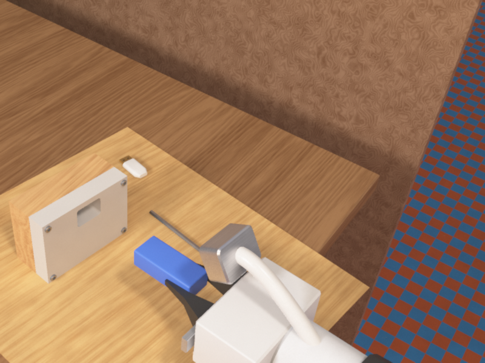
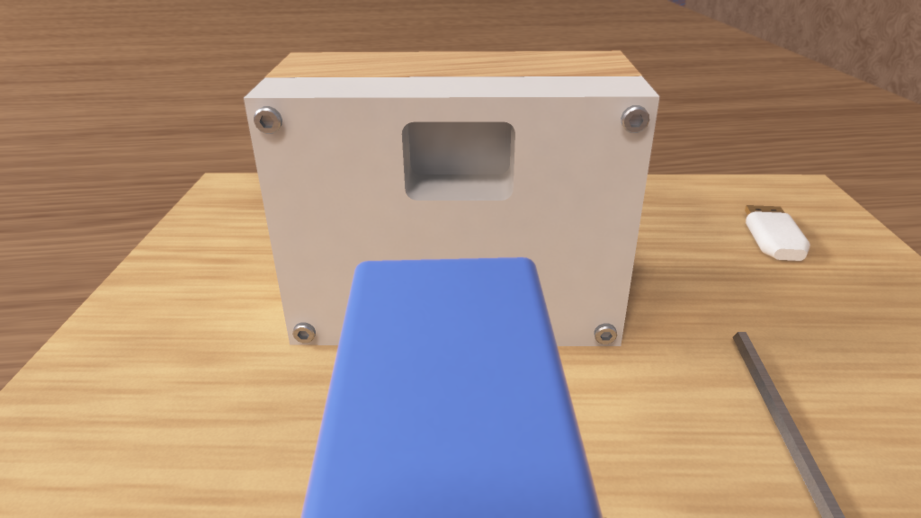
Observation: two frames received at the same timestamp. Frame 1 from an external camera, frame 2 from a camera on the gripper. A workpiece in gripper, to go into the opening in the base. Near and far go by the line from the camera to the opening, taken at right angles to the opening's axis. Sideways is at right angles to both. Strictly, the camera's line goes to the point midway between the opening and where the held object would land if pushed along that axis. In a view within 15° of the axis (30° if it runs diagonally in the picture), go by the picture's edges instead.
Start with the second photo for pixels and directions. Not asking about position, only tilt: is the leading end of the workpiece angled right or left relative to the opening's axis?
left

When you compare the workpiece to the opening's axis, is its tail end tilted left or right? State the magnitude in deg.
right, 3°

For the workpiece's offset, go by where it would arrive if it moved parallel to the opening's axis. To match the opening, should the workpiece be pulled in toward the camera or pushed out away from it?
Pushed out
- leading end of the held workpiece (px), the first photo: (143, 249)
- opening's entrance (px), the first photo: (89, 212)
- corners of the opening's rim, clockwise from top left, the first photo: (76, 211), (100, 197), (100, 213), (77, 228)
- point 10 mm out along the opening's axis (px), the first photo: (96, 217)
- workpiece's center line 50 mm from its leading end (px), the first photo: (185, 277)
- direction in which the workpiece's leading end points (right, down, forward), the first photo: [-0.80, -0.45, 0.40]
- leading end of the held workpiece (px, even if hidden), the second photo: (446, 311)
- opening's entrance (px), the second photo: (458, 162)
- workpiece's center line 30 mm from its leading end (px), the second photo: (450, 461)
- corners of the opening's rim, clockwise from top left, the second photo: (401, 122), (515, 121), (512, 200), (405, 200)
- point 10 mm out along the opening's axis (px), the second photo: (458, 177)
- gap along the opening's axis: 76 mm
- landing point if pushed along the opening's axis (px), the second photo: (456, 141)
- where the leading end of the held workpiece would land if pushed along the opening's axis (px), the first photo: (88, 208)
